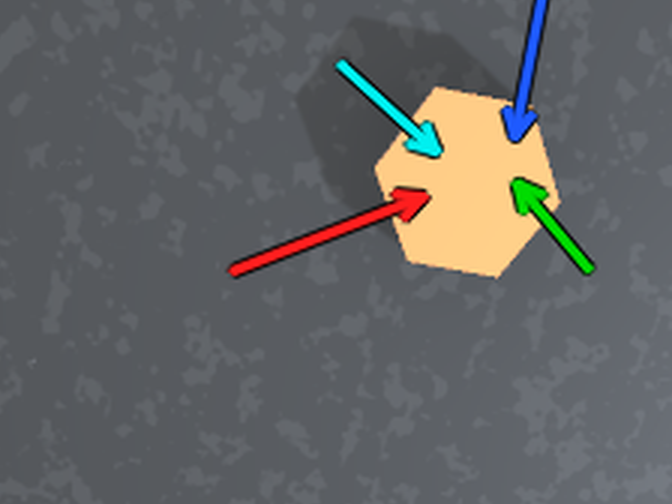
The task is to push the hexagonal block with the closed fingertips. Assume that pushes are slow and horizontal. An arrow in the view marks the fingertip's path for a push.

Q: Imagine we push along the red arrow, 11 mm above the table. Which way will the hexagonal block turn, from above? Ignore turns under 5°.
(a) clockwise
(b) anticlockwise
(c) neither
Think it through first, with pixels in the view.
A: The push goes from (234, 270) to (423, 196).
In the view, it goes mostly right.
The center of mass is at (466, 182).
The push's line passes through the center of mass.
Pushing right, through the center of mass, slides it with almost no turn.
Answer: c
